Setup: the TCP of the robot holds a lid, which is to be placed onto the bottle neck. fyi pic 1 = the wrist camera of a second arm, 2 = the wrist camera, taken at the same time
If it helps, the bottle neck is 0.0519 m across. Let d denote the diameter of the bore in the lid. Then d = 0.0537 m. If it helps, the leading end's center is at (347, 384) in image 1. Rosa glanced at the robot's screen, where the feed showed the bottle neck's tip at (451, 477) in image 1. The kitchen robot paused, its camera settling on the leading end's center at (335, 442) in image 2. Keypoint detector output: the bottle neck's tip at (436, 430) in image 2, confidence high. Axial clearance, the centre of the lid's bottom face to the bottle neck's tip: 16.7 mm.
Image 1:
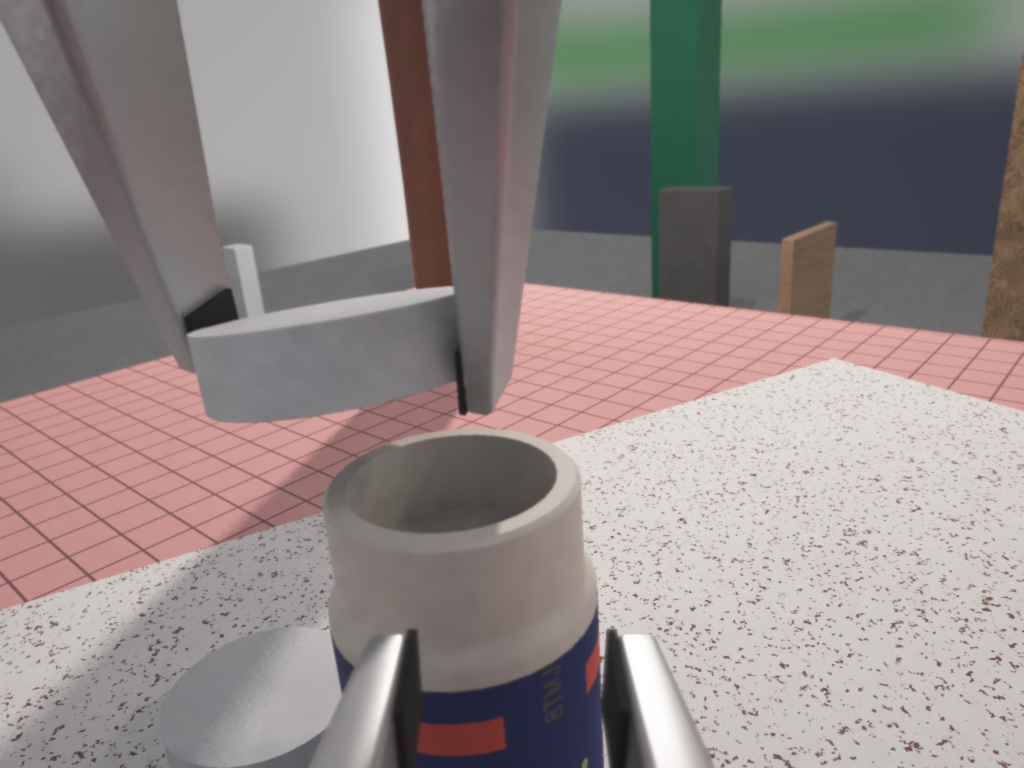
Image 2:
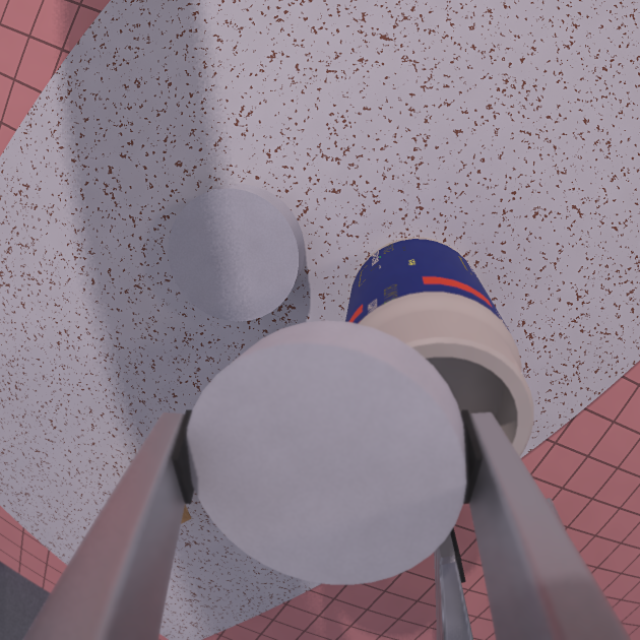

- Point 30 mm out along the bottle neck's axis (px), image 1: (436, 334)
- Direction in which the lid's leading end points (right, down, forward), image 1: [0.15, 0.97, 0.20]
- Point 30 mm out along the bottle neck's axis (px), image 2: (447, 508)
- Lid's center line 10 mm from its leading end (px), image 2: (325, 464)
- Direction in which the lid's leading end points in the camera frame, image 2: [0.22, -0.12, 0.97]
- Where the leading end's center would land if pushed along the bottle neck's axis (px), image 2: (341, 405)
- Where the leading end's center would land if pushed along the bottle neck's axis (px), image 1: (358, 455)

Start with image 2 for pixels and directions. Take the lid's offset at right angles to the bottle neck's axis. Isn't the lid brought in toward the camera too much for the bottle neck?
Yes

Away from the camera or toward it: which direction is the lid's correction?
Away from the camera.

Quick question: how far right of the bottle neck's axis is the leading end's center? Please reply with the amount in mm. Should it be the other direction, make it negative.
-24

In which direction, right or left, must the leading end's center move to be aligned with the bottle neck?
Right

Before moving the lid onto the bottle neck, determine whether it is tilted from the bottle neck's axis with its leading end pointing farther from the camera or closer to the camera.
Farther

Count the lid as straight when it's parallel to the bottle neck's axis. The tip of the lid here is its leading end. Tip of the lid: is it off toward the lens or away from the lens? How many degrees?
Away from the lens, 6.9°

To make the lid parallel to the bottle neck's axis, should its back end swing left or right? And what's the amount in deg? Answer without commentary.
6.4 deg right

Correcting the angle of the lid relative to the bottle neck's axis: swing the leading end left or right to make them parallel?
Left
